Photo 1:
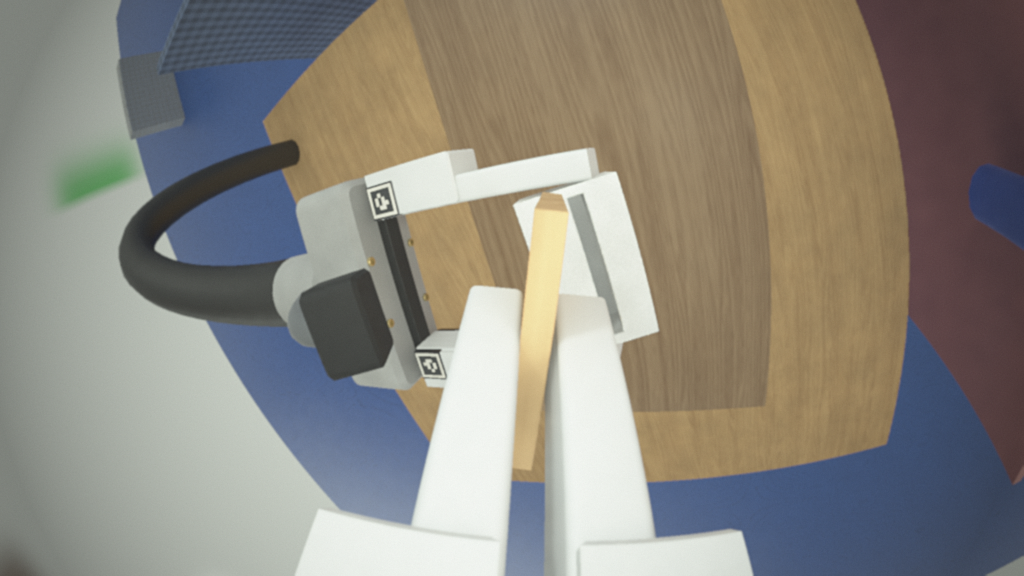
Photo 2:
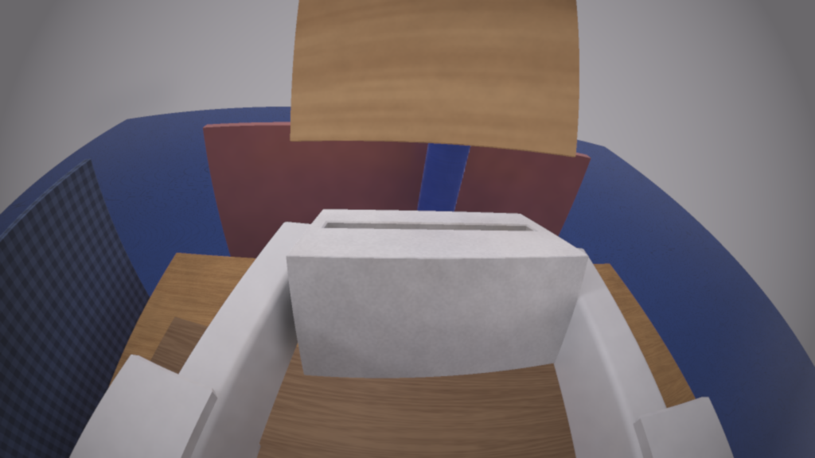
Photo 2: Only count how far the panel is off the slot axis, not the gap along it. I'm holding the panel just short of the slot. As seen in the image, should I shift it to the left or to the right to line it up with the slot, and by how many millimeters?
To the right, 5 mm
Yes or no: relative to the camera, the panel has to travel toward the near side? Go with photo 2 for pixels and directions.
No
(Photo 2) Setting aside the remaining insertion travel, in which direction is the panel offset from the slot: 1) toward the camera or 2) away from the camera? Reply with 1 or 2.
1
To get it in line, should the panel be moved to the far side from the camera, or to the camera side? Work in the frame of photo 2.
To the far side from the camera, 21 mm.
